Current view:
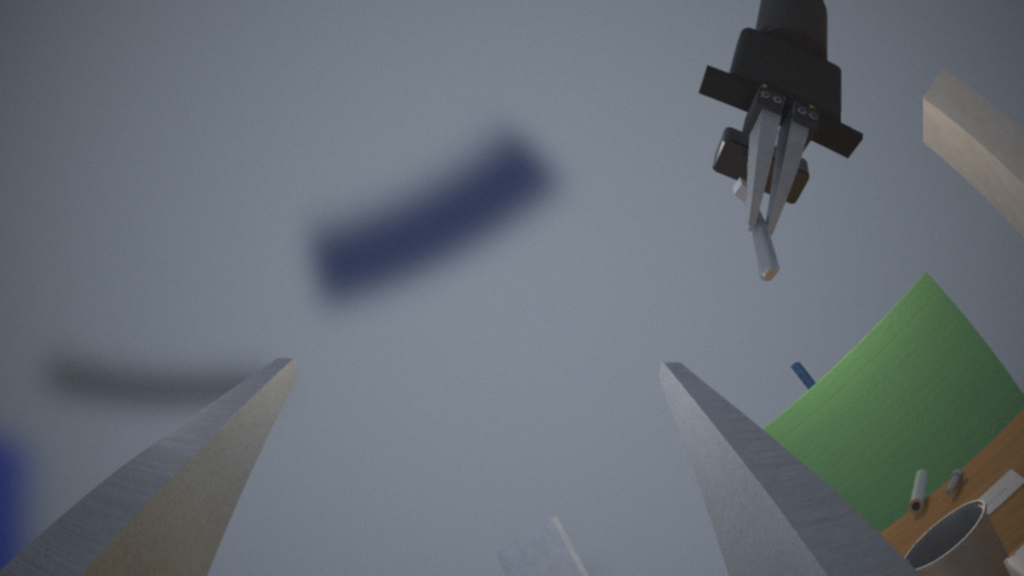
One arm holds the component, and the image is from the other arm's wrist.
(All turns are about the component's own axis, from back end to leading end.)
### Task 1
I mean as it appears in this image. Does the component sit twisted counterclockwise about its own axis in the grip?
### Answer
no
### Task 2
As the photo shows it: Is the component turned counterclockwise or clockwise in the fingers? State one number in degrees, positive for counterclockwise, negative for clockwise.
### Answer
-13
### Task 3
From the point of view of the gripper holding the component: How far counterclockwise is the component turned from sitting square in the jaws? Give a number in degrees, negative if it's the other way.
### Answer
13
